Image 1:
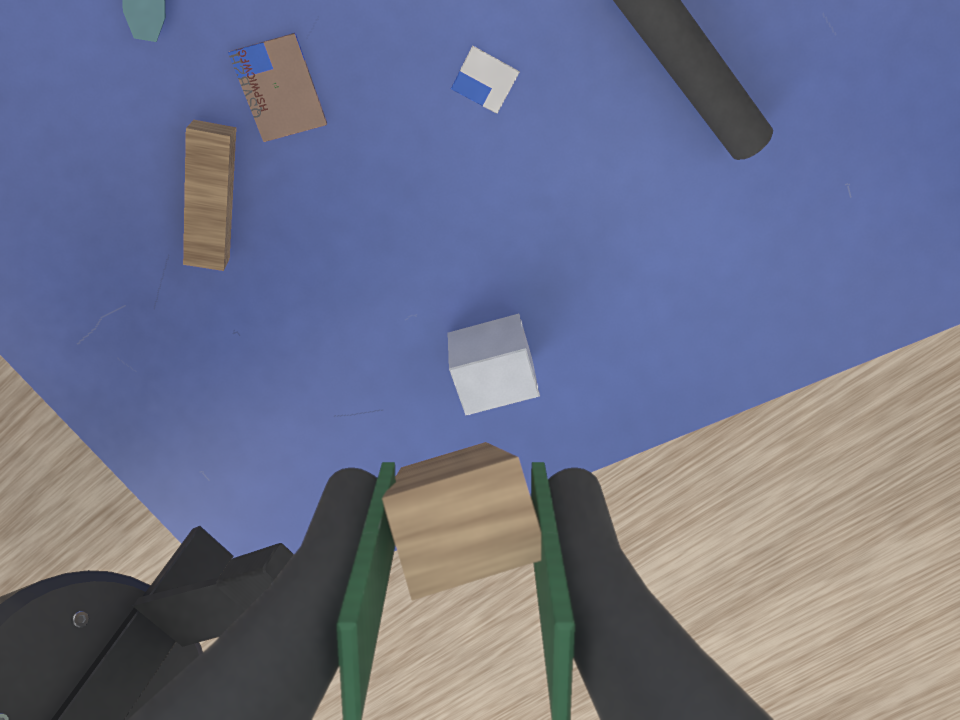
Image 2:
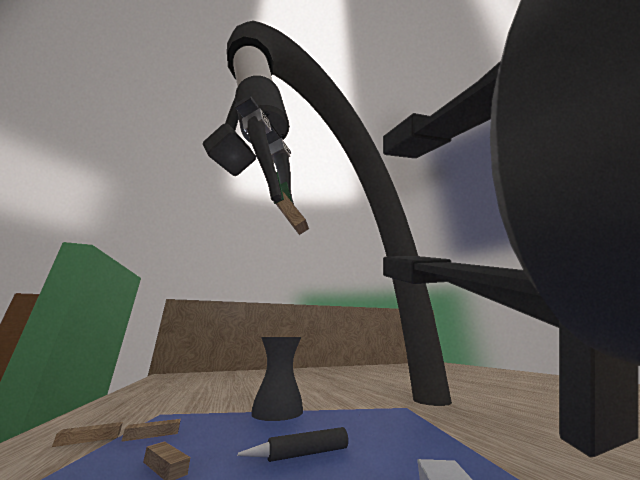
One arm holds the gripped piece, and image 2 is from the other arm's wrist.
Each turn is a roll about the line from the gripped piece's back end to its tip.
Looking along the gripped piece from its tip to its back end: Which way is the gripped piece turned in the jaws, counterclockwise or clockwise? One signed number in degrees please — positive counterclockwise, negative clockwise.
-16.5

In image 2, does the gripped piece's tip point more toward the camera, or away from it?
toward

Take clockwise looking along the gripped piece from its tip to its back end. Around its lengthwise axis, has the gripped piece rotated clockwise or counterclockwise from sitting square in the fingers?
clockwise

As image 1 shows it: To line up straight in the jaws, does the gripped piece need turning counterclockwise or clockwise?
clockwise

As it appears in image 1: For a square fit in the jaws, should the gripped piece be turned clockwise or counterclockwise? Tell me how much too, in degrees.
clockwise, 16.5°
